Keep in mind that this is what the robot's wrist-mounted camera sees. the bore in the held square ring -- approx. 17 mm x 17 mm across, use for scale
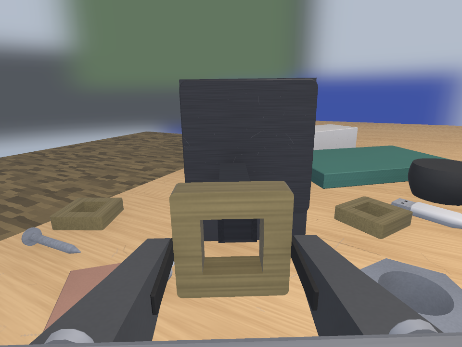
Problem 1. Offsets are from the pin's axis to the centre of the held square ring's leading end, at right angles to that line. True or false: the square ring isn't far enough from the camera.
False

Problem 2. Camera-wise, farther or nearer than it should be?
Farther

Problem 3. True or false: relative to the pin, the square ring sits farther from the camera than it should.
True

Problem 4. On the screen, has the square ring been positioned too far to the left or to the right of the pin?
It has been positioned too far to the left.

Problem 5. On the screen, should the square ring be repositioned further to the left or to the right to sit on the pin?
It should be repositioned further to the right.

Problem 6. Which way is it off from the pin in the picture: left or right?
Left
